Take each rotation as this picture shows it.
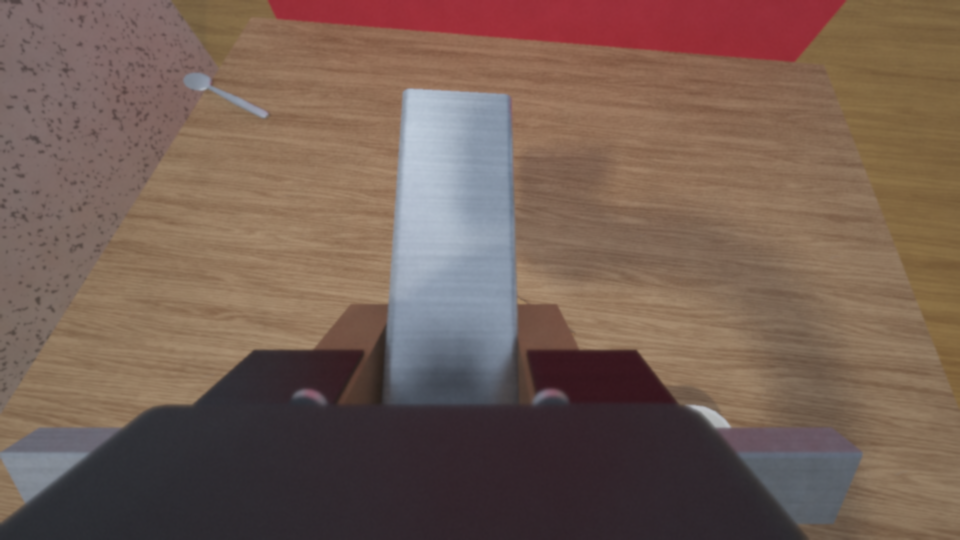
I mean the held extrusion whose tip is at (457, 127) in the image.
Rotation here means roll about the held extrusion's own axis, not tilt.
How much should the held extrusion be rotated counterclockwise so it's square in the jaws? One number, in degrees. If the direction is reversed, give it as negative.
4

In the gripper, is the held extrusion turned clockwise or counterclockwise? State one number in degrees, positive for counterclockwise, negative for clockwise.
-4

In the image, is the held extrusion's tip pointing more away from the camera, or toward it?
away
